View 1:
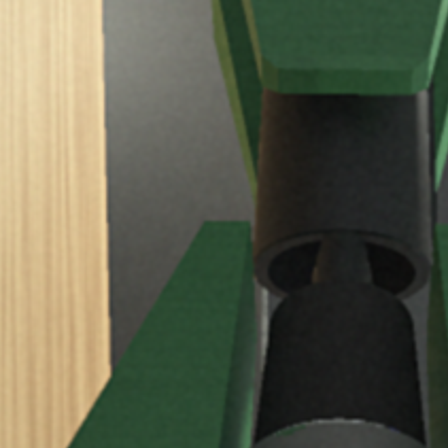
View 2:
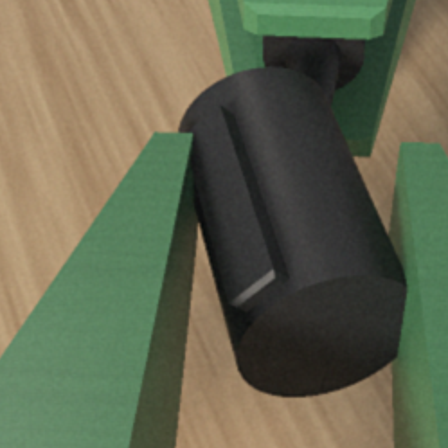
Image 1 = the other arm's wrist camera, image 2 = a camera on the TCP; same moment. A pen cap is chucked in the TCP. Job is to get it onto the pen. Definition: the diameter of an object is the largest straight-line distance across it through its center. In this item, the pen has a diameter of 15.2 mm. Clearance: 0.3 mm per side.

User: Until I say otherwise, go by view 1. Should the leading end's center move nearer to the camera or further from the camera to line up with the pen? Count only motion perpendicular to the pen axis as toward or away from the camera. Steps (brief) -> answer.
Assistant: View 1: leading end at [341, 273], pen at [342, 246]
View 2: leading end at [253, 126], pen at [312, 111]
Let g be the gap along the axis, d the offset away from view 1's camera, and s the offset to the right in view 1
s ≈ -0.1 mm
In view 1 it looks -2.9 mm out along the axis: 0.71 g - 0.7 d = -2.9
In view 2 it looks -7.2 mm across the axis (right is positive): -1.0 d + 0.02 s = -7.2
Solving: g = 3.0 mm, d = 7.2 mm
Final answer: nearer

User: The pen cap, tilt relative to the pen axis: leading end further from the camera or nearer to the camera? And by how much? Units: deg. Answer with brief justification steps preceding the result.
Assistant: Leading end at [341, 273]
20 mm back along its center line: [344, 117]
If it were straight, that would be at [343, 150]
The difference has a component of 38.5 px nearer to the camera
At about 6.5 px/mm, that's 38.5 / 6.5 = 5.9 mm
Its tail end leans asin(5.9 / 20) = 17° that way, so its leading end points further from the camera
Final answer: 17 degrees further

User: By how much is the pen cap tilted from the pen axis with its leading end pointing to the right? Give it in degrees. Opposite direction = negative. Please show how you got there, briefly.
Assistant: Leading end at [341, 273]
20 mm back along its center line: [344, 117]
If it were straight, that would be at [343, 150]
The difference has a component of 0.9 px to the right
At about 8.5 px/mm, that's 0.9 / 8.5 = 0.1 mm
Its tail end leans asin(0.1 / 20) = 0° that way
Final answer: 0
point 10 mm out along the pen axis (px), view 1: [343, 179]
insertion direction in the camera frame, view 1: [0.00, 0.63, -0.78]
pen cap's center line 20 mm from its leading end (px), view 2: [297, 248]
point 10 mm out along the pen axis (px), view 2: [310, 169]
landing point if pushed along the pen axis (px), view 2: [255, 110]
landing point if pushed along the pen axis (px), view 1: [341, 294]

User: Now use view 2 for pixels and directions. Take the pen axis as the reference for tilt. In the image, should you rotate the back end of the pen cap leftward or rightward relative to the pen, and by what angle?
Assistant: Leftward, 17°

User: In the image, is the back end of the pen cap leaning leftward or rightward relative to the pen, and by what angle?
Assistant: Rightward, 17°
